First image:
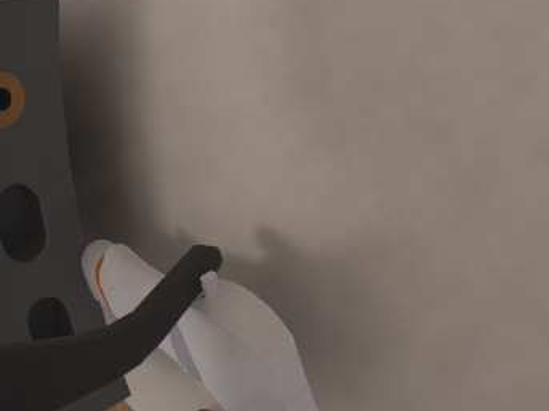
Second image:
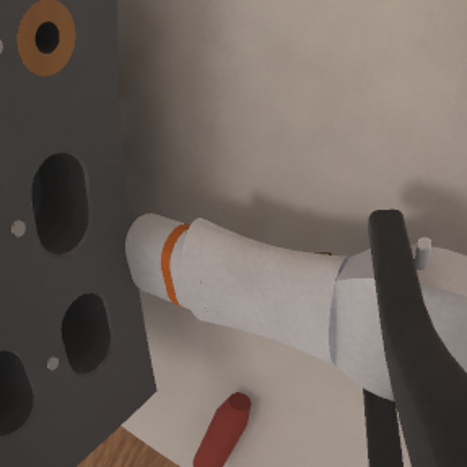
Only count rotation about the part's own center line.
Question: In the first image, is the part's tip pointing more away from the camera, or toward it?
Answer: away

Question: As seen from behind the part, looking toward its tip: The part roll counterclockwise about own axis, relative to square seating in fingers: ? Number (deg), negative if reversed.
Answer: 1
